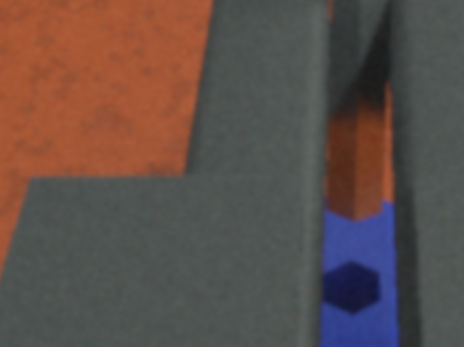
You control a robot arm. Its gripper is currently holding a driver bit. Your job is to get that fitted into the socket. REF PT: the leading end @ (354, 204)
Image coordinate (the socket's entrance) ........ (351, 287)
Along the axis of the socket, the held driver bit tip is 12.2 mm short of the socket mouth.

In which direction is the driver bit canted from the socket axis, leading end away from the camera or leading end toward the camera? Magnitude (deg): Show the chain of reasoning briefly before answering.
Leading end at (354, 204)
20 mm back along its center line: (359, 59)
If it were straight, that would be at (354, 77)
The difference has a component of 20.7 px away from the camera
At about 6.38 px/mm, that's 20.7 / 6.38 = 3.2 mm
Its rear end leans asin(3.2 / 20) = 9° that way, so its leading end points toward the camera
=> 9° toward

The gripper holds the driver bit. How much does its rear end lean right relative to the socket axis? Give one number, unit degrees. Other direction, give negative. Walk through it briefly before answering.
Leading end at (354, 204)
20 mm back along its center line: (359, 59)
If it were straight, that would be at (354, 77)
The difference has a component of 4.9 px right
At about 9.42 px/mm, that's 4.9 / 9.42 = 0.5 mm
Its rear end leans asin(0.5 / 20) = 1° that way, so its leading end points left
=> +1

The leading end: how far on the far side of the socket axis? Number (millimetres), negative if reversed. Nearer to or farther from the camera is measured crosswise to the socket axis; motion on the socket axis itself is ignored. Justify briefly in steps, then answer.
Leading end at (354, 204), socket at (351, 287)
Gap along the axis ≈ 12.2 mm
Pushed straight in, it lands at (354, 270)
Its miss has a component of 16.9 px away from the camera
Scale that way ≈ 6.77 px/mm
Offset = 16.9 / 6.77 = 2.5 mm
=> +2.5

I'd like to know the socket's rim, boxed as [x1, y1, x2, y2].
[322, 261, 381, 314]

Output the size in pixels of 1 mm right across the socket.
8.2

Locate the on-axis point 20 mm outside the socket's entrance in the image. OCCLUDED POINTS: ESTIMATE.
(351, 175)

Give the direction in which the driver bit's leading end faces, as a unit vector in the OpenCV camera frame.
[-0.02, 0.87, 0.48]

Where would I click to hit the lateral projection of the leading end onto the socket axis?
(351, 221)
